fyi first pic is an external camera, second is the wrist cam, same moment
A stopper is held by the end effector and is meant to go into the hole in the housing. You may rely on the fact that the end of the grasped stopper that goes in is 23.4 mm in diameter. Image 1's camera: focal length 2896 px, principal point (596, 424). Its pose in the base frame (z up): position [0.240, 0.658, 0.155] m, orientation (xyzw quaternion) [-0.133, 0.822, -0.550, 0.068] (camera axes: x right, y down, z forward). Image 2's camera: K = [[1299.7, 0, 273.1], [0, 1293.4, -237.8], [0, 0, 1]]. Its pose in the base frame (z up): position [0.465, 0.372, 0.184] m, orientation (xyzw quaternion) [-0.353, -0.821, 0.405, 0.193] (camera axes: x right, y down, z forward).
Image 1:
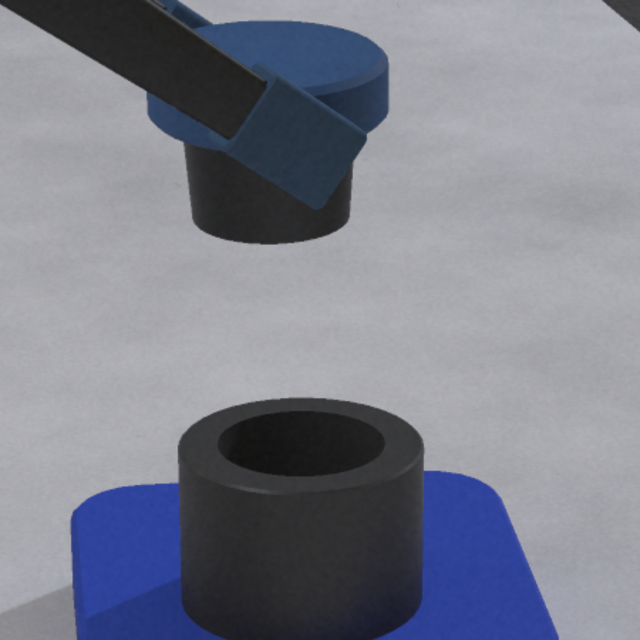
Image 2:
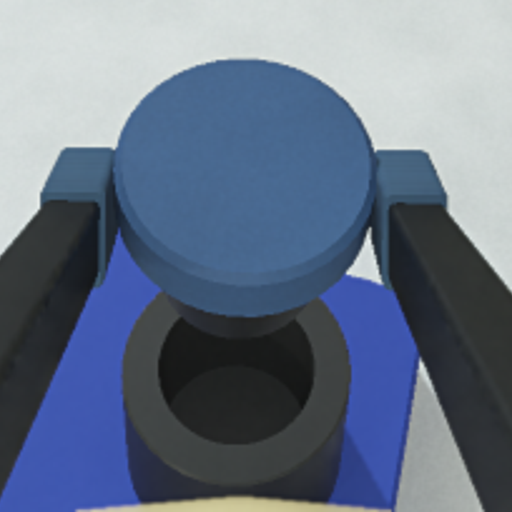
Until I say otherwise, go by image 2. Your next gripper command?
Move the stopper 4 mm away from the camera. Then slide it straight in.
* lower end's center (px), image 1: (271, 215)
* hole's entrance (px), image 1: (301, 442)
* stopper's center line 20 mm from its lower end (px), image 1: (267, 78)
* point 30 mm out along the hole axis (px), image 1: (300, 246)
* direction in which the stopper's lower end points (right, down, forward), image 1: [-0.02, 0.91, 0.42]
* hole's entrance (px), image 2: (236, 365)
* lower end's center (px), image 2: (238, 261)
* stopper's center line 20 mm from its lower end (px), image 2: (245, 174)
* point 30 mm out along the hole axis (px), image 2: (239, 253)
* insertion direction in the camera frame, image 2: [-0.03, 0.80, 0.60]
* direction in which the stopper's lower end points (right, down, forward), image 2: [-0.06, 0.78, 0.62]
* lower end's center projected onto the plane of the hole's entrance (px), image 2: (234, 392)
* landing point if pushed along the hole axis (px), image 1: (273, 446)
